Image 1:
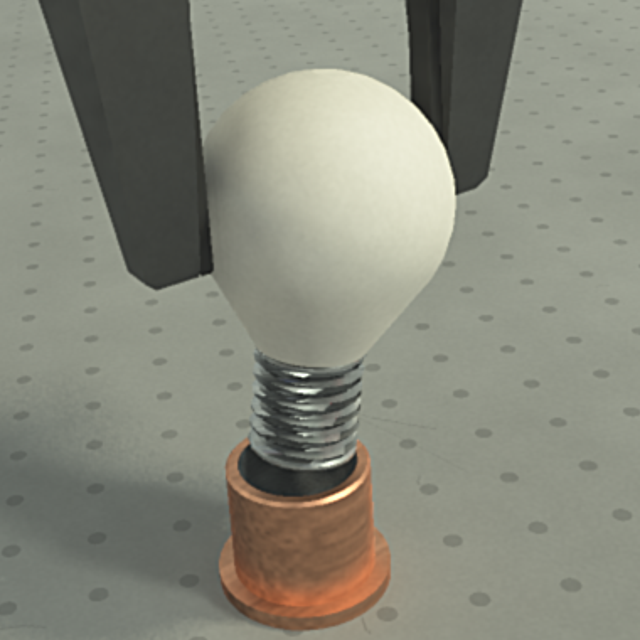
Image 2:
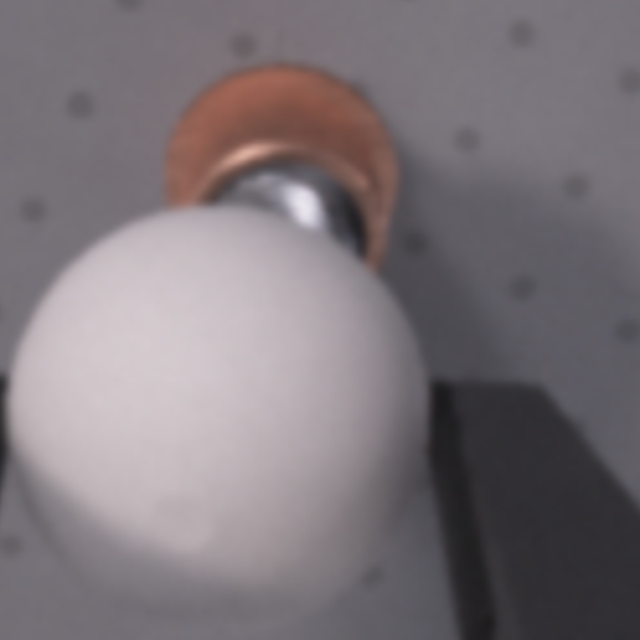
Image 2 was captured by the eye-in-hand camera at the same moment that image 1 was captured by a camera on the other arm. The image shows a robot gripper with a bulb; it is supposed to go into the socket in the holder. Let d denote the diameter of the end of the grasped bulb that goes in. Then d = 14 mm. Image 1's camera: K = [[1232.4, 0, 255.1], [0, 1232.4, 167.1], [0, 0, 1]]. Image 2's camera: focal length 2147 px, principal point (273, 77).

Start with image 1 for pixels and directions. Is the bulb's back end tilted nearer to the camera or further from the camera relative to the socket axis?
further
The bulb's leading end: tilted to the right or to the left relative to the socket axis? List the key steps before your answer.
Leading end at (302, 445)
30 mm back along its center line: (320, 219)
If it were straight, that would be at (286, 227)
The difference has a component of 33.8 px to the right
At about 8.45 px/mm, that's 33.8 / 8.45 = 4.0 mm
Its back end leans asin(4.0 / 30) = 8° that way, so its leading end points to the left
Answer: left
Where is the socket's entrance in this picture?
(297, 460)
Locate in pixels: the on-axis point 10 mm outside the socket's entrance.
(292, 391)
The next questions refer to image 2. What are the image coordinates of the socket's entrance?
(283, 241)
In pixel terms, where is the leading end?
(278, 245)
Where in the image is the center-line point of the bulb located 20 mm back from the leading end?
(244, 344)
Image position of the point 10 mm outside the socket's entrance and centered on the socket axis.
(286, 287)
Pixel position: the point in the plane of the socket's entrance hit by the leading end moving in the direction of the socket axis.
(278, 235)
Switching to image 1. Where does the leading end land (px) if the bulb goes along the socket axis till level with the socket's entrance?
(303, 461)
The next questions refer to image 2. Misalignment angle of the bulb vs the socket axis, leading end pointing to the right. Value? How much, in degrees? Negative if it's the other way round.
9
